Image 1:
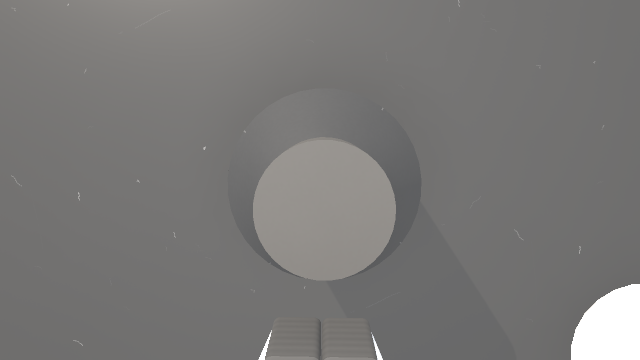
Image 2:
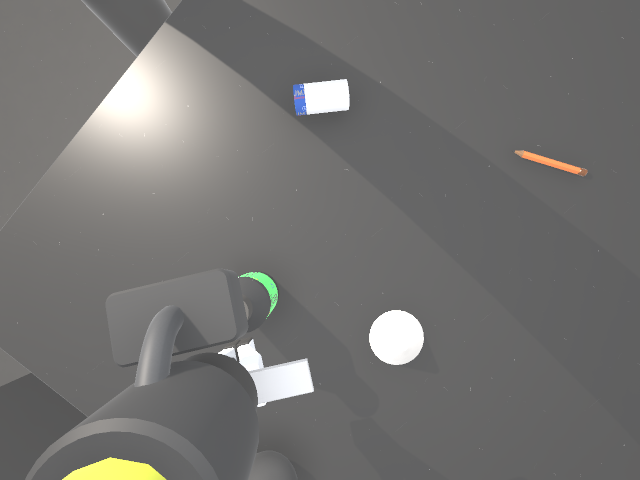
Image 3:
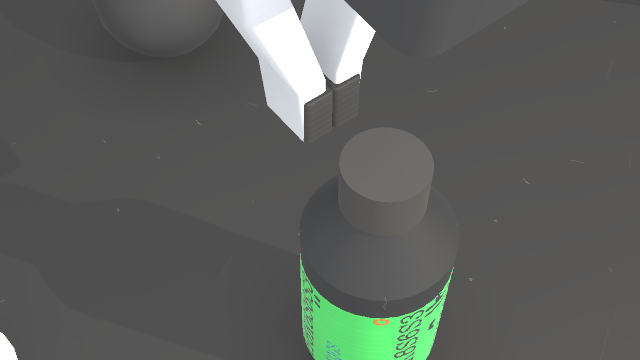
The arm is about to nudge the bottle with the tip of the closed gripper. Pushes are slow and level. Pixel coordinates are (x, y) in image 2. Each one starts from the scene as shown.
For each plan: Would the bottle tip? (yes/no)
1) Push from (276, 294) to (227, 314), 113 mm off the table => yes
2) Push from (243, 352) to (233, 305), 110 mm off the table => yes
